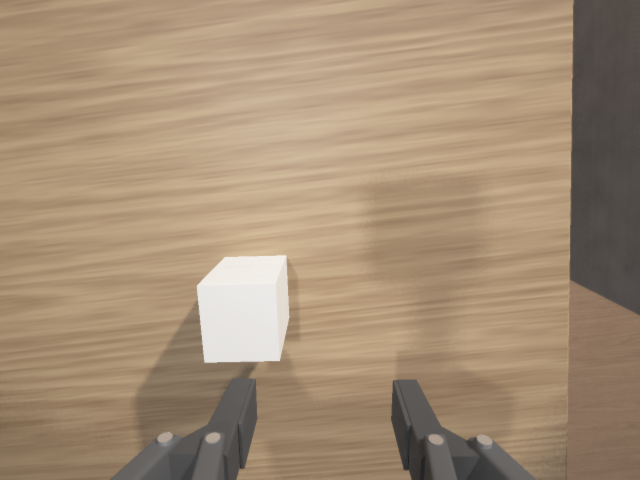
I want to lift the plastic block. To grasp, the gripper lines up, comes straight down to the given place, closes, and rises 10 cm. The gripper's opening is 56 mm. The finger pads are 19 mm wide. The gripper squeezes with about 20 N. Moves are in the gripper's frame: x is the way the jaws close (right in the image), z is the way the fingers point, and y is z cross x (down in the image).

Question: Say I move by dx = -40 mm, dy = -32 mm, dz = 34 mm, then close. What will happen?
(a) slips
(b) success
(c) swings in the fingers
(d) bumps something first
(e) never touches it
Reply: b
